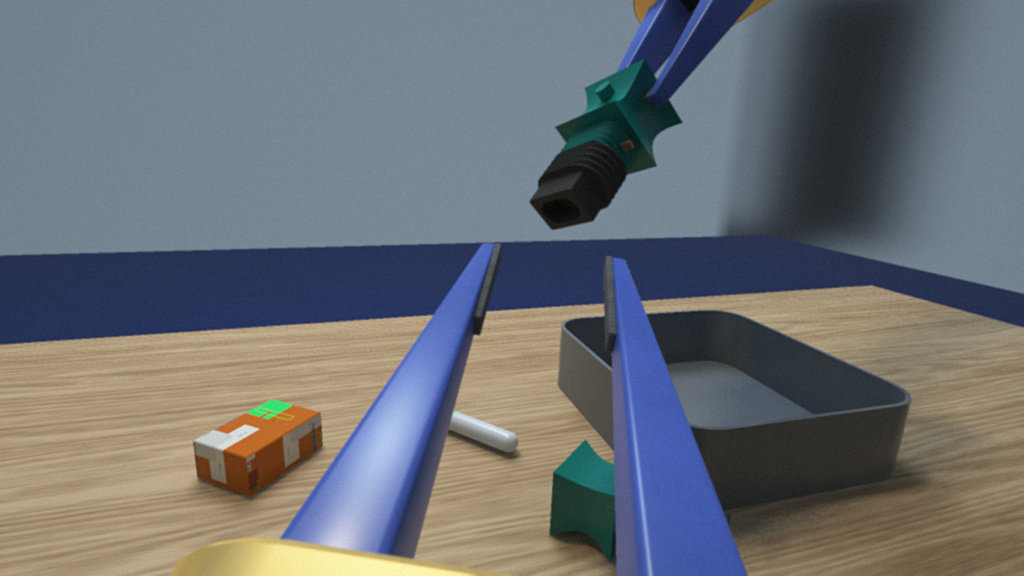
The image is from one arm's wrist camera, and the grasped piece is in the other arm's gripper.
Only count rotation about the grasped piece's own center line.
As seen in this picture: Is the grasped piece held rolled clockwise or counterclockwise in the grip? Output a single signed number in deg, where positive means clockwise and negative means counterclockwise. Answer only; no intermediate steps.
+8
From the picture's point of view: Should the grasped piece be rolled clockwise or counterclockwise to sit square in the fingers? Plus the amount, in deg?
Counterclockwise, 8 degrees
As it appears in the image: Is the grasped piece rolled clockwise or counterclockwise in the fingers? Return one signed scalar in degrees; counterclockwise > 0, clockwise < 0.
-8
